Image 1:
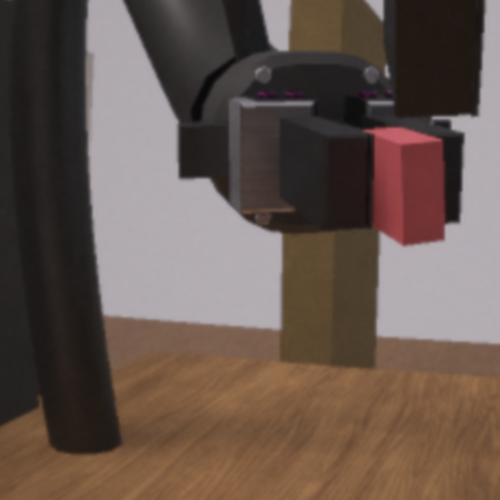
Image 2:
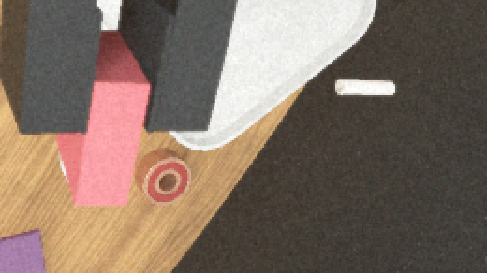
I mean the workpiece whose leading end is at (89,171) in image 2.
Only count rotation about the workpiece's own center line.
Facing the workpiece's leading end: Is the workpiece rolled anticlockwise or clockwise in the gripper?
Anticlockwise
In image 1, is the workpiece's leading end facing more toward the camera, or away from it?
Toward
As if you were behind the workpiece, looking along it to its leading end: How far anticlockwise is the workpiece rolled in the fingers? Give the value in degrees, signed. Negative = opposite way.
-4
